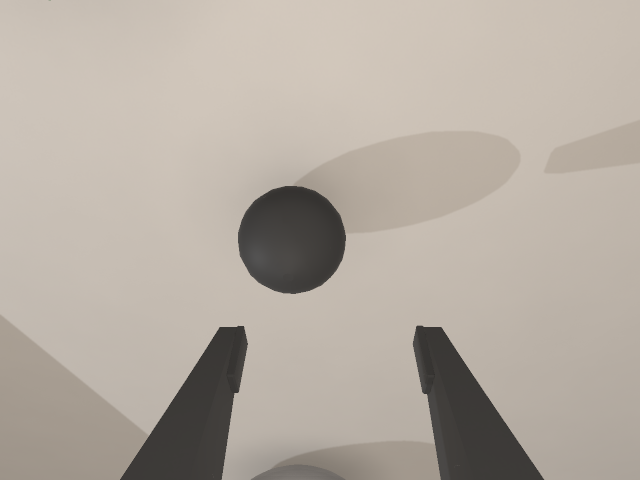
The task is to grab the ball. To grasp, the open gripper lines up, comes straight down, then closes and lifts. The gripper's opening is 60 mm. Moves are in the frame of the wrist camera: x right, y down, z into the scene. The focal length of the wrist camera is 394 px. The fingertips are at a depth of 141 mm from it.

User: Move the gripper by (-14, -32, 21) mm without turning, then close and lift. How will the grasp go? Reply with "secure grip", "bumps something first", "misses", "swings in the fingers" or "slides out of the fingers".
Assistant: secure grip
